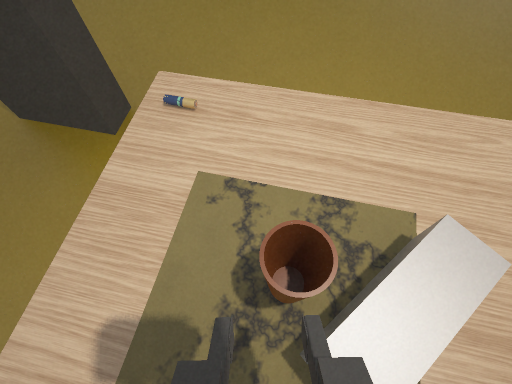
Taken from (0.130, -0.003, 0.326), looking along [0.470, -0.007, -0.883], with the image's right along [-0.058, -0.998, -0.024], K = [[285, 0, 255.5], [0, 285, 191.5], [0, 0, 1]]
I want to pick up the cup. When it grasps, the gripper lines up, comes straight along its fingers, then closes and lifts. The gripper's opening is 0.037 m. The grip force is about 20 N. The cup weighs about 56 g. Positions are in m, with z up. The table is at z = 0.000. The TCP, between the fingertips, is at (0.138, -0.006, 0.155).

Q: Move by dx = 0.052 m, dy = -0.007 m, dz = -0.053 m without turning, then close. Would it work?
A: Yes

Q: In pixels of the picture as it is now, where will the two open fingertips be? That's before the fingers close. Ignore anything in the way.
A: (246, 257) and (293, 256)
